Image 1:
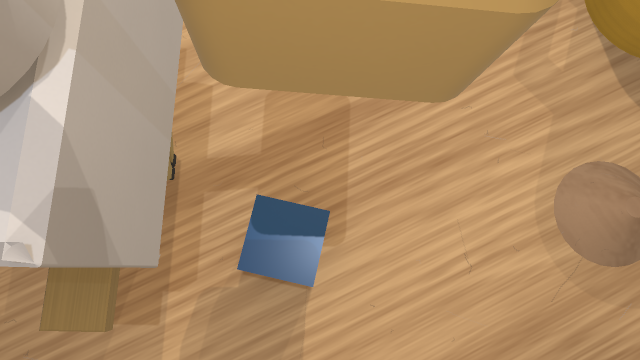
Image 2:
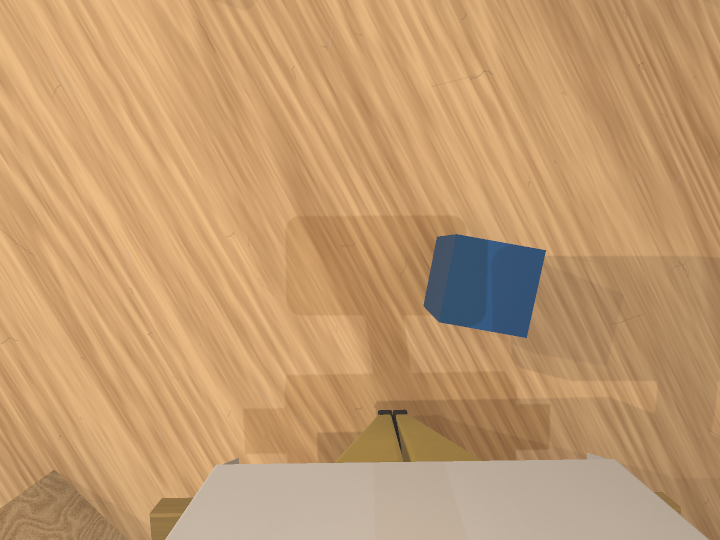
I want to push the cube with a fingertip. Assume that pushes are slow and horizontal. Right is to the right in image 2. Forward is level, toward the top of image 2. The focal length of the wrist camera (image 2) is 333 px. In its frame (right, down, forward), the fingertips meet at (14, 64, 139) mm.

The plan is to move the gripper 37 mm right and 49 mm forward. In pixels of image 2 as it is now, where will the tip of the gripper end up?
(483, 307)

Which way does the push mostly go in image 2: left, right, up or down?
up

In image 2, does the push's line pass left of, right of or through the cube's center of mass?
Right of it

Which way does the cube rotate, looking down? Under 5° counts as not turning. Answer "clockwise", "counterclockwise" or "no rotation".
counterclockwise

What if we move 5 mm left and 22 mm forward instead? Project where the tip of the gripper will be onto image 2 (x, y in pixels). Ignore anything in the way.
(381, 370)
